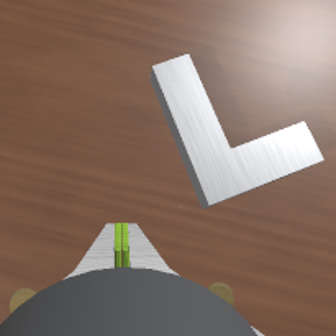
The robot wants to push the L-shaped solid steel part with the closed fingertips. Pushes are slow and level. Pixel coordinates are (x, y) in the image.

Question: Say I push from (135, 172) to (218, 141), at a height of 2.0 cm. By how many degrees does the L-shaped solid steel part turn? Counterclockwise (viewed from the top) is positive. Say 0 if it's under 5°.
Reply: 0
